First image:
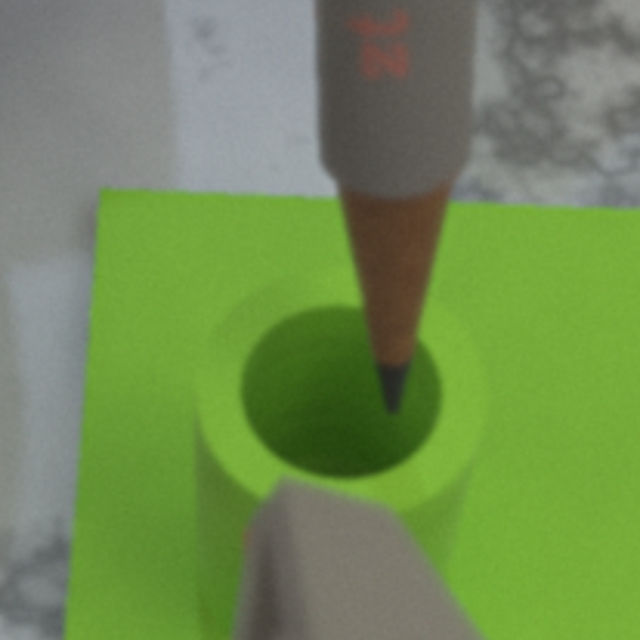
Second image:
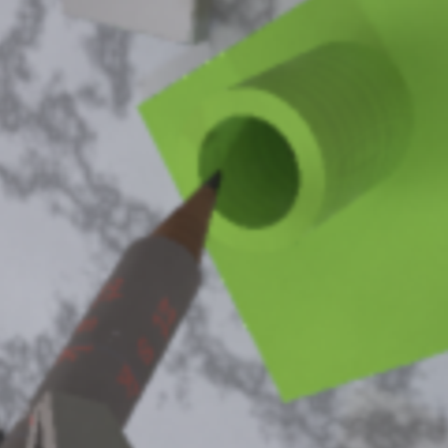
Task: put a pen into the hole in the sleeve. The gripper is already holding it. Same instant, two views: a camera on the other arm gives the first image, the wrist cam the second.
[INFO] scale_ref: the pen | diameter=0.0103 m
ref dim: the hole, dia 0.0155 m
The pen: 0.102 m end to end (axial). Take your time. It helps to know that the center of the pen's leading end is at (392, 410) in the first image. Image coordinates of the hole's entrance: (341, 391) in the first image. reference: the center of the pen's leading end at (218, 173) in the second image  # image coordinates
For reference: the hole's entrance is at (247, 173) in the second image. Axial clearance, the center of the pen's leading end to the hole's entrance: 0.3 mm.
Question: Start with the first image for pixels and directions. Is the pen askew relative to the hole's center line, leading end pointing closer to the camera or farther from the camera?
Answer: Closer

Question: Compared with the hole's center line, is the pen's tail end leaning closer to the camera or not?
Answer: No

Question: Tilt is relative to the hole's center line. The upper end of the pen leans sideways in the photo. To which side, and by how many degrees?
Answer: Left, 6°

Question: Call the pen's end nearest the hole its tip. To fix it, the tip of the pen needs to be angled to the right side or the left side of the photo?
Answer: It needs to be angled to the left side.

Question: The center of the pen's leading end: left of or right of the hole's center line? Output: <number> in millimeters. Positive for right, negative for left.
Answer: 4.1

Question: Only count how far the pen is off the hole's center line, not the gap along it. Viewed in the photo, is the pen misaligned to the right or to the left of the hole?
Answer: Right

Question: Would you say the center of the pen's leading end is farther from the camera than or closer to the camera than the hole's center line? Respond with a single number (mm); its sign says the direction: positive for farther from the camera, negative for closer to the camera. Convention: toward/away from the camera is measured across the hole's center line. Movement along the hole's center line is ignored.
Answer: -1.2

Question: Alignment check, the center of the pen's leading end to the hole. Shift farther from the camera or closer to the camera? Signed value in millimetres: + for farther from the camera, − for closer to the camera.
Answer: 1.2
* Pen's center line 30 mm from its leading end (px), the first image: (395, 66)
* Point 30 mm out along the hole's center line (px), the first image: (371, 144)
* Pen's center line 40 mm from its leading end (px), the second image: (112, 355)
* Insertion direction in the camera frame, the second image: [0.61, -0.43, 0.66]
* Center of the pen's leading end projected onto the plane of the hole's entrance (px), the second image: (220, 172)
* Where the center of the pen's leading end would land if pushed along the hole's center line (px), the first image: (392, 412)
